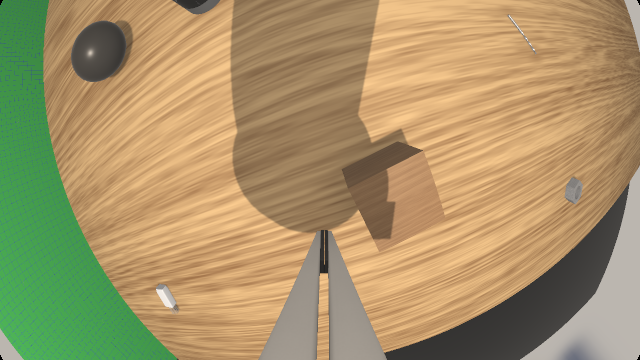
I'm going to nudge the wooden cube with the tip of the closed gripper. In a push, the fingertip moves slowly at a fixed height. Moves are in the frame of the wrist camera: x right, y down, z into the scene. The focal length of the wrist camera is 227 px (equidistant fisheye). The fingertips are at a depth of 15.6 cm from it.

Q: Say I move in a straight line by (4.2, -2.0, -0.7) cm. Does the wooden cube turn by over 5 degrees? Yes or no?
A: No

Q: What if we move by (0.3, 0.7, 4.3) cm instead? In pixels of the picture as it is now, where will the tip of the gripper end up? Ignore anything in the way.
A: (326, 231)
